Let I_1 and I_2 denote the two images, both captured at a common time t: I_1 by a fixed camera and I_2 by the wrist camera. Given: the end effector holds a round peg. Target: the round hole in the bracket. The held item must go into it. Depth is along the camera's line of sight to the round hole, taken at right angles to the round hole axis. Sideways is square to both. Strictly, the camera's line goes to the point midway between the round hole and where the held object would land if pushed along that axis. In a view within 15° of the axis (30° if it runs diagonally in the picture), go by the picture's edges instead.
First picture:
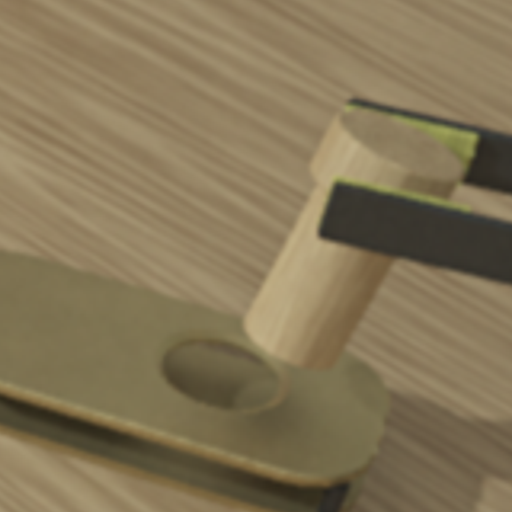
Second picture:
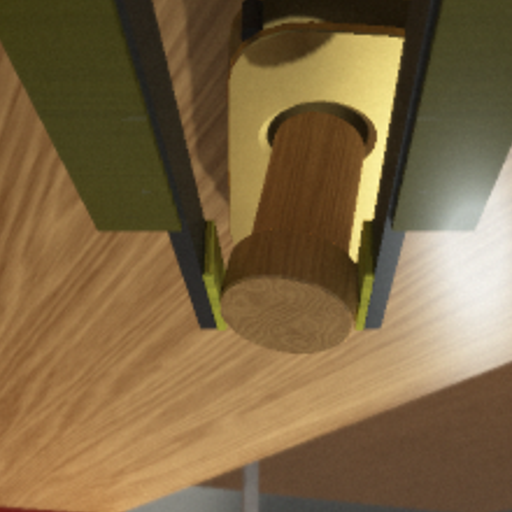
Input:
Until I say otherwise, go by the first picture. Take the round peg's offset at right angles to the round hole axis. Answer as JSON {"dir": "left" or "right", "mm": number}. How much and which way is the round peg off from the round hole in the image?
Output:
{"dir": "right", "mm": 12}
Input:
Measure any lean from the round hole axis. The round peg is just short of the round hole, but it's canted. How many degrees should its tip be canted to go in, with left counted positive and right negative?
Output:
-9°
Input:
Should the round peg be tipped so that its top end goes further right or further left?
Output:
left
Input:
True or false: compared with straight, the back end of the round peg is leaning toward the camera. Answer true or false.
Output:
false
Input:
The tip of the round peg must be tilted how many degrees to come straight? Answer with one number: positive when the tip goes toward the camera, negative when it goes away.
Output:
-10°
